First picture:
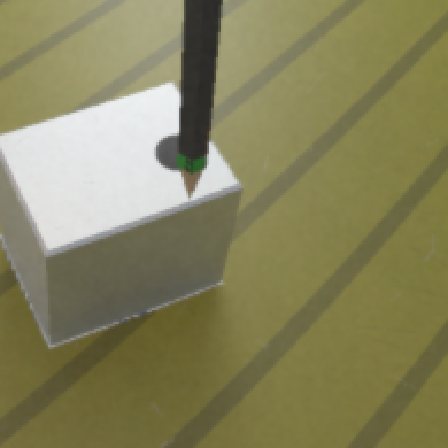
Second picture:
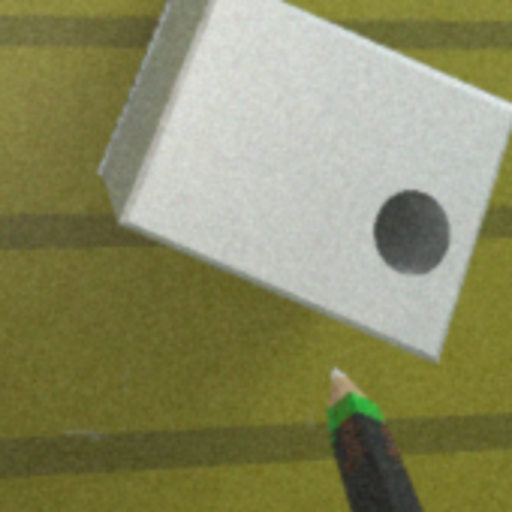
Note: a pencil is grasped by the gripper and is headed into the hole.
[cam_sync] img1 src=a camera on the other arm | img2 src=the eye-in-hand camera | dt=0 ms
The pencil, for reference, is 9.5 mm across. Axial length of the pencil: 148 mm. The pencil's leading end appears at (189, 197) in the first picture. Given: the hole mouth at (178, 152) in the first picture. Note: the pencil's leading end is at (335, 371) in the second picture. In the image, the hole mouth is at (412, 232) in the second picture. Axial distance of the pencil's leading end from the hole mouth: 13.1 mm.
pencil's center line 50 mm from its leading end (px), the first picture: (197, 96)
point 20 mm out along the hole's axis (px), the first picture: (183, 111)
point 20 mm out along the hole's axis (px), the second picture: (450, 258)
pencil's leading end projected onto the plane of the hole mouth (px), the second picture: (317, 346)
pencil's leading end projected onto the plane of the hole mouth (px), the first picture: (185, 222)
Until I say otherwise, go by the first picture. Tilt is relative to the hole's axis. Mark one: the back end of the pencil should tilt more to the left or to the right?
right
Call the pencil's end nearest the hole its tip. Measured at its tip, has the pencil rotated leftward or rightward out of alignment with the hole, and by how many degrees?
Rightward, 2°
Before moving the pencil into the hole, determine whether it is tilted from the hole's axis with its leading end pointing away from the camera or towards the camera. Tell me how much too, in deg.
away, 7 degrees
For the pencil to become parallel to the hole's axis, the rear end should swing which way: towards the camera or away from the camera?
away
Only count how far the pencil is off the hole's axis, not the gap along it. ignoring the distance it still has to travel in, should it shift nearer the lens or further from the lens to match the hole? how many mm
further from the lens, 27.1 mm
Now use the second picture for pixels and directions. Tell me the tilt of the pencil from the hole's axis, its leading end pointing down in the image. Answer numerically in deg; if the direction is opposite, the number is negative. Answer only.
-2
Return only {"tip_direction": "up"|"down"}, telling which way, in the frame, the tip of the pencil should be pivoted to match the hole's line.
{"tip_direction": "down"}
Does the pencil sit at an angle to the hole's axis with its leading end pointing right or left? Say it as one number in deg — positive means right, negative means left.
+7
